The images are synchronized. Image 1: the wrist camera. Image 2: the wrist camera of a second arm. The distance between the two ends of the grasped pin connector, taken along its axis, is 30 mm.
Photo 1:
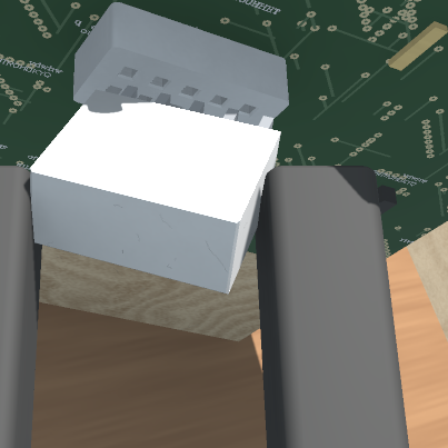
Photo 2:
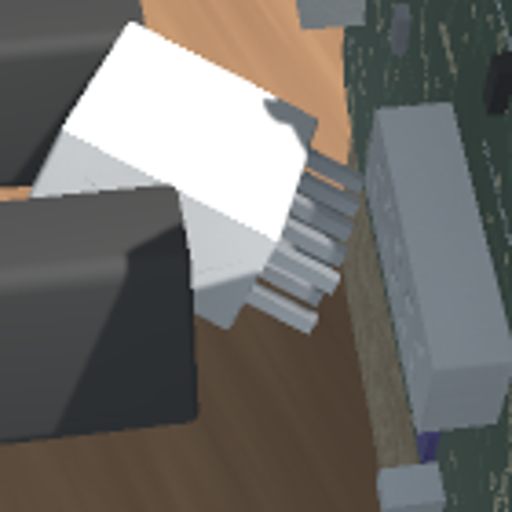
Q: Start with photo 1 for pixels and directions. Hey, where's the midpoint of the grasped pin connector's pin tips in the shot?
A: (197, 121)
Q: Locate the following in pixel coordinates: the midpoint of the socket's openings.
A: (181, 101)
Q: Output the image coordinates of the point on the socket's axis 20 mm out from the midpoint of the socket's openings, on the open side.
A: (183, 217)
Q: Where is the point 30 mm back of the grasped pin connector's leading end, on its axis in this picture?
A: (129, 232)
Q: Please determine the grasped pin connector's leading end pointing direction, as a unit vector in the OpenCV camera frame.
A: [0.31, -0.54, 0.78]
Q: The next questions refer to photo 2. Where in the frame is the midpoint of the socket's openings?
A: (396, 267)
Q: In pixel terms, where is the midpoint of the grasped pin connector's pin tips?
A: (339, 251)
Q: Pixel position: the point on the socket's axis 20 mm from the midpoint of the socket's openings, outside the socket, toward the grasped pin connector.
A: (204, 288)
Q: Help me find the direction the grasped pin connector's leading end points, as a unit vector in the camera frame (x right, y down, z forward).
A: [0.89, 0.46, -0.03]
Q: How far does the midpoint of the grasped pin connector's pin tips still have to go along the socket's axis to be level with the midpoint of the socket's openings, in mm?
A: 6.4 mm
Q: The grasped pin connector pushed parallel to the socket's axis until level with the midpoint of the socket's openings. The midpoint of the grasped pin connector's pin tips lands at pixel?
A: (400, 245)
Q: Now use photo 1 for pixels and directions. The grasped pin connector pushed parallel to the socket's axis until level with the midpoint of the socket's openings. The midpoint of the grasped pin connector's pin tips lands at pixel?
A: (196, 85)
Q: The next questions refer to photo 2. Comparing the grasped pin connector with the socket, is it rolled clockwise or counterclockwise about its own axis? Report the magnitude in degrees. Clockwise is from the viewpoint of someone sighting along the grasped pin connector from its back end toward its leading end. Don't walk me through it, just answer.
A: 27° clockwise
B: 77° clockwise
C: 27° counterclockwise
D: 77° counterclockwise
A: C
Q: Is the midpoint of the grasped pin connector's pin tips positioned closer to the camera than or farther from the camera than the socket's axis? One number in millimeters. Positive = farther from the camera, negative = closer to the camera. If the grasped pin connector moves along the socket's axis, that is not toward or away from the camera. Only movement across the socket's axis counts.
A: -4.0
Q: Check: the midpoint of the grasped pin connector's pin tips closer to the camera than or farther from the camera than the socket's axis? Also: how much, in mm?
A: Closer, 4.0 mm
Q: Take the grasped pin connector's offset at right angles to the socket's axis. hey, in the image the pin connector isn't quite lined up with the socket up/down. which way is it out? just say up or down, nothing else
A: up
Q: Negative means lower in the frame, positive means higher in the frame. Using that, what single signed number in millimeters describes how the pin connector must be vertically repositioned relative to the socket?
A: -2.1 mm
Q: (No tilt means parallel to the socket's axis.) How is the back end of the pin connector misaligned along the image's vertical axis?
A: Tilted up
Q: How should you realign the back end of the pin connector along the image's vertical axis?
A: Tilt it down
